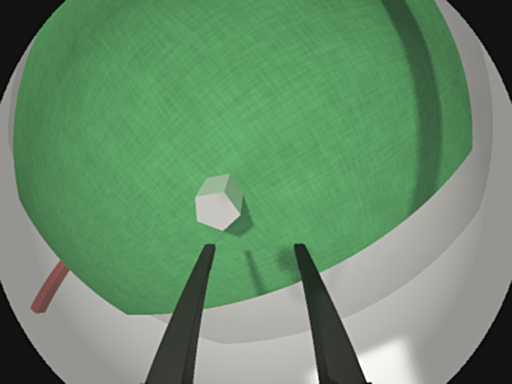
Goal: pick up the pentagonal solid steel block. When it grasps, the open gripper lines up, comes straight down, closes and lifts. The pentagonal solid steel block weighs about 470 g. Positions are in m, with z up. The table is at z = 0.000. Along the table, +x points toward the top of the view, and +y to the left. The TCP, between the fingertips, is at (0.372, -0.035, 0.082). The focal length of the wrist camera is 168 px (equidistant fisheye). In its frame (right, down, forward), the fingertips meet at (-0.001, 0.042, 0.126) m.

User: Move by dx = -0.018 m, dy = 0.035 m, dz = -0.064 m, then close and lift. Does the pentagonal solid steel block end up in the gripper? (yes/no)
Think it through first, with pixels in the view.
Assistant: Open fingertips: (198, 215) and (251, 216)
Their height above the table: 0.018 m
Way in: clear.
The fingers overlap it by 0.025 m from their tips.
They meet a corner or a slope.
That's too steep for friction to hold.
Answer: no
